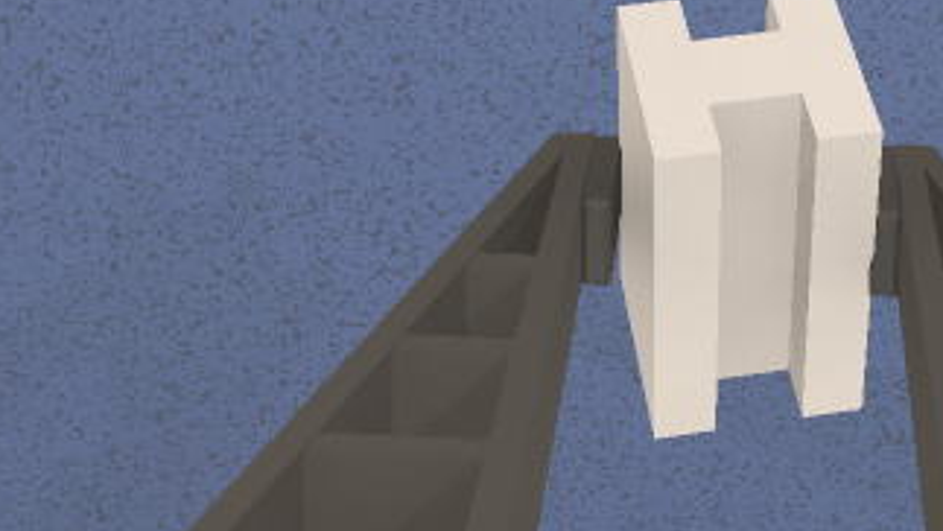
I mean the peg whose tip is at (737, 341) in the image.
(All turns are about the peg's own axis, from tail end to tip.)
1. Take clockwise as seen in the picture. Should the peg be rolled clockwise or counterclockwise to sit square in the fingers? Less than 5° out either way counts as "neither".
Clockwise

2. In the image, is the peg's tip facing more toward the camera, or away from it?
Away
